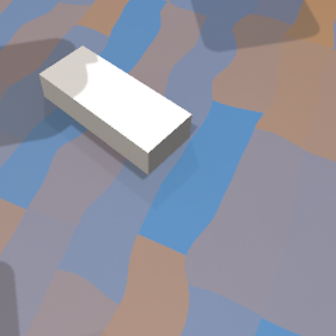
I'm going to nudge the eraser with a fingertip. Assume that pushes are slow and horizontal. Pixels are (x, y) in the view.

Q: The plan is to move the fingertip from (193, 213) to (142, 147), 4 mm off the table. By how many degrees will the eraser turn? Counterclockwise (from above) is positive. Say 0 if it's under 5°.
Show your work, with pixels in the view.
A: In the view, it goes mostly up.
The center of mass is at (112, 104). Projected to the push's height, it's at (113, 108).
The push's line passes through the center of mass.
Pushing up, through the center of mass, slides it with almost no turn.
Answer: 0
